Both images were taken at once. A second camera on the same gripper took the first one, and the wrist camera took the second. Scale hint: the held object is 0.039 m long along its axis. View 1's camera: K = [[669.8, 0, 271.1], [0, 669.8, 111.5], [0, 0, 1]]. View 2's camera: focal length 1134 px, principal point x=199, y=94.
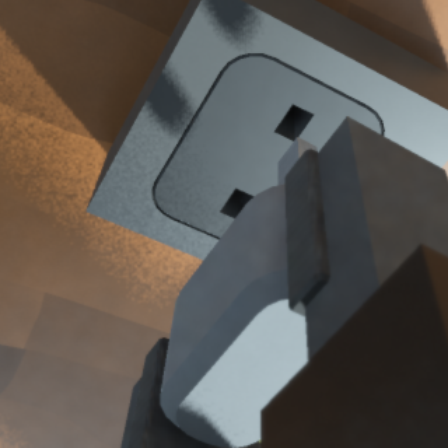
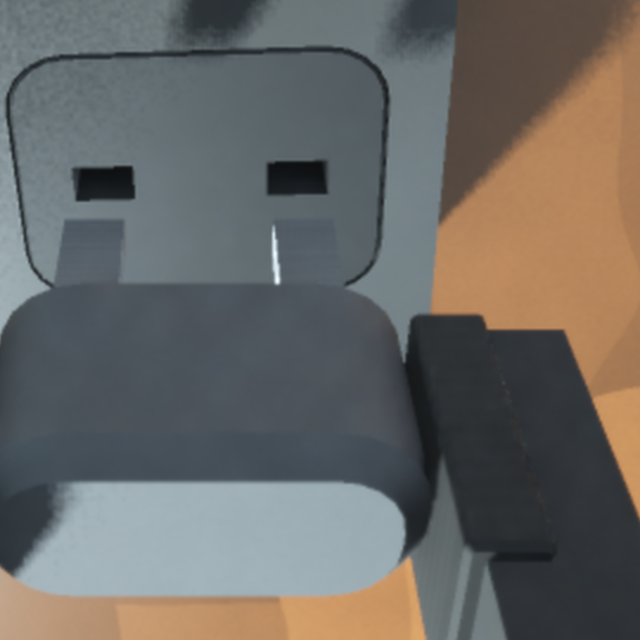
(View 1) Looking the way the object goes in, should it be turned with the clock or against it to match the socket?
Against it
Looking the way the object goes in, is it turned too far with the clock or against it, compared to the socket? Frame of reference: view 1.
With it
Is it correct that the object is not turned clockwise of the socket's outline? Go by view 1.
No
